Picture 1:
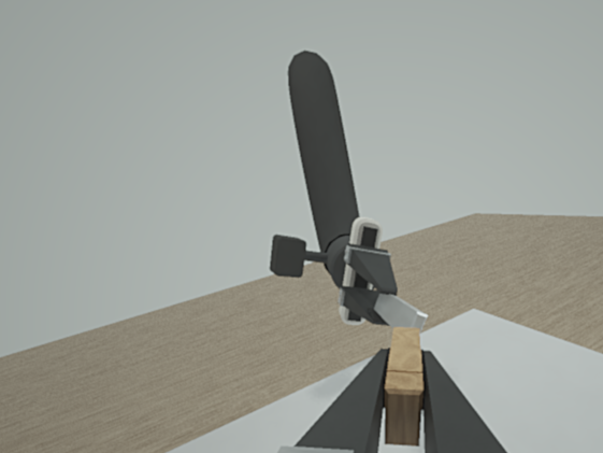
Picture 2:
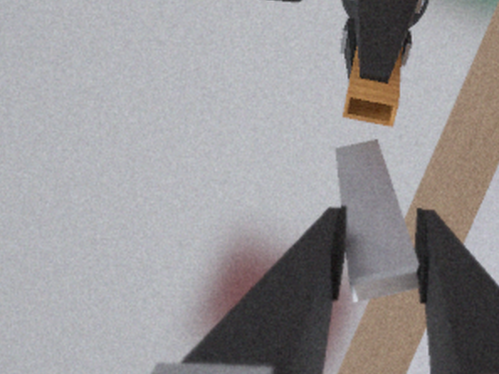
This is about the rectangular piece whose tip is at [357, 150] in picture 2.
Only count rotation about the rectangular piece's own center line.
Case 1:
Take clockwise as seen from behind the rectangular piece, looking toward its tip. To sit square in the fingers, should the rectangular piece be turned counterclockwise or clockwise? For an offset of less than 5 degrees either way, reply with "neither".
clockwise
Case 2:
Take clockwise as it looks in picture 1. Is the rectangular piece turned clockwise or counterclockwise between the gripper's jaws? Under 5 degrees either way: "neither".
clockwise
